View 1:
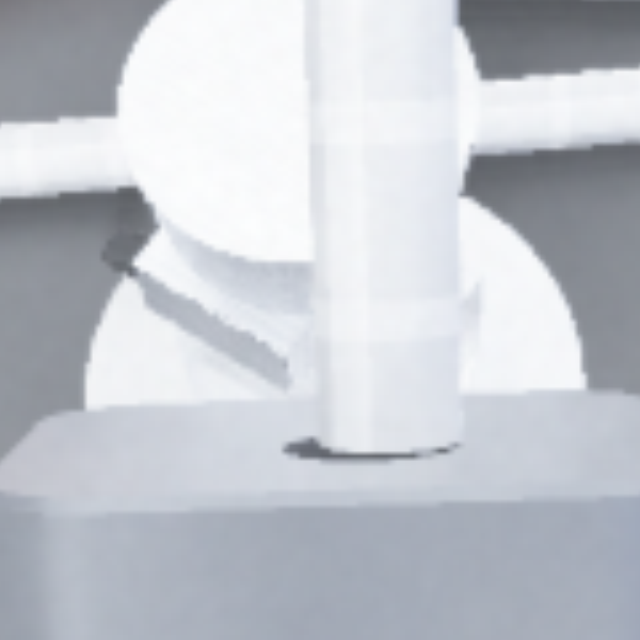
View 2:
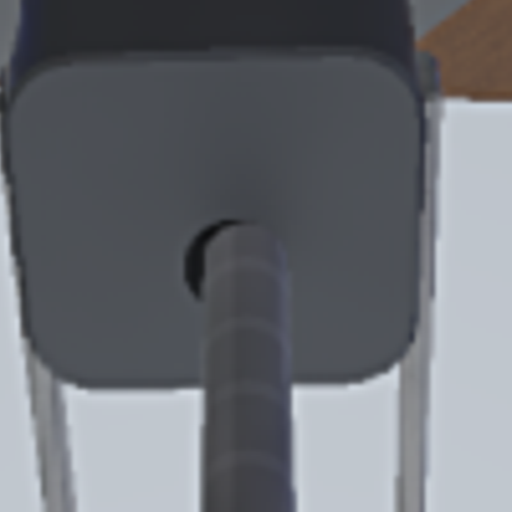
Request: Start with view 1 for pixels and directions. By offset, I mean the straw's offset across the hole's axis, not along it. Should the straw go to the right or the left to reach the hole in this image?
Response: The left
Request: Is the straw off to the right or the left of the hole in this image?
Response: The right
